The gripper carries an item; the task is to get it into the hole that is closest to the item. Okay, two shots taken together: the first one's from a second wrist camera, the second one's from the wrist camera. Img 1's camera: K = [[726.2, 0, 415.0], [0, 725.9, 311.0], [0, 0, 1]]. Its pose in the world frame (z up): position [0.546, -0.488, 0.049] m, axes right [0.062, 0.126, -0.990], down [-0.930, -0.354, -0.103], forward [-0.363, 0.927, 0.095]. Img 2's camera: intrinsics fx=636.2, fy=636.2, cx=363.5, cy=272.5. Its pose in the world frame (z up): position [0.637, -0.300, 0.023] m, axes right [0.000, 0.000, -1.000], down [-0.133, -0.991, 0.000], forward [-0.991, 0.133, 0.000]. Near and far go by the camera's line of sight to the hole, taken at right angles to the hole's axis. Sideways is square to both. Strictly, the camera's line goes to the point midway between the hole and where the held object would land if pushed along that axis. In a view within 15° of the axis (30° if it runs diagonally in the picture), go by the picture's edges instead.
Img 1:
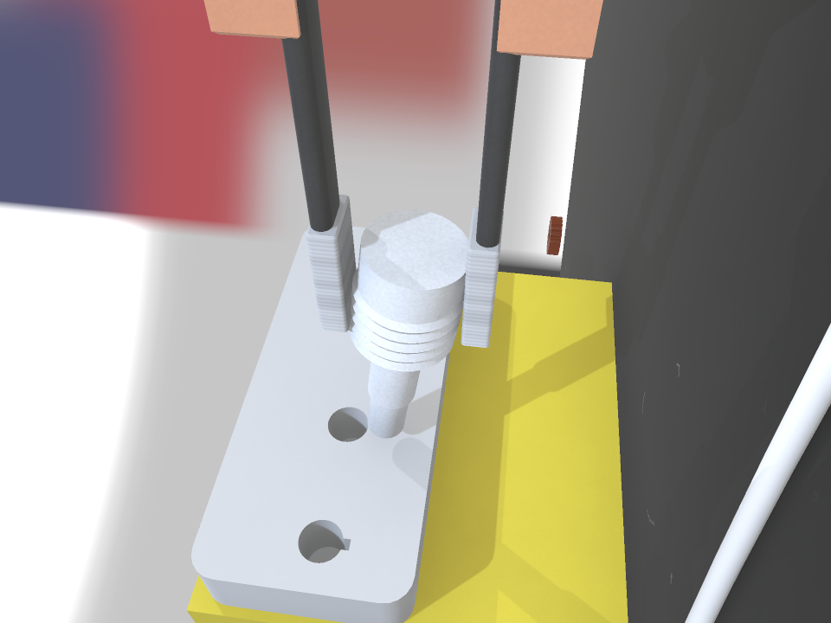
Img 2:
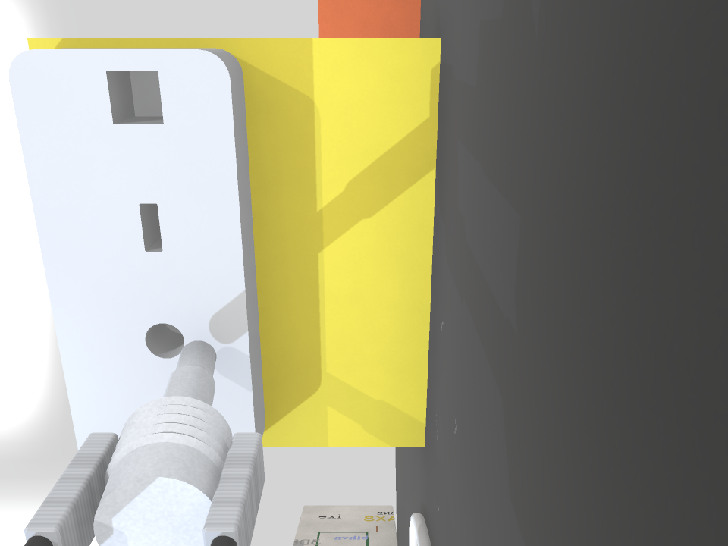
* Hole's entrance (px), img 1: (348, 424)
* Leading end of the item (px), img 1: (385, 422)
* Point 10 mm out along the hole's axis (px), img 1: (345, 406)
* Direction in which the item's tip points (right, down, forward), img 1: [-0.12, 0.63, 0.76]
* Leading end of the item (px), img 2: (198, 355)
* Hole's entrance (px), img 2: (164, 341)
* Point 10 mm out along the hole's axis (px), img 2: (155, 355)
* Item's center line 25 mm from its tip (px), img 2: (188, 397)
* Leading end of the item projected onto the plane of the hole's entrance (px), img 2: (203, 346)
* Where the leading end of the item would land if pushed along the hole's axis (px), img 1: (386, 434)
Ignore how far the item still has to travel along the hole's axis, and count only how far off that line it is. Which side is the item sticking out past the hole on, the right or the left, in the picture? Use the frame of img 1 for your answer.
right
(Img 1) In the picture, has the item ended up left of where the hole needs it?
No
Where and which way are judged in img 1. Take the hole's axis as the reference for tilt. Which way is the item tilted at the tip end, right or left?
Left
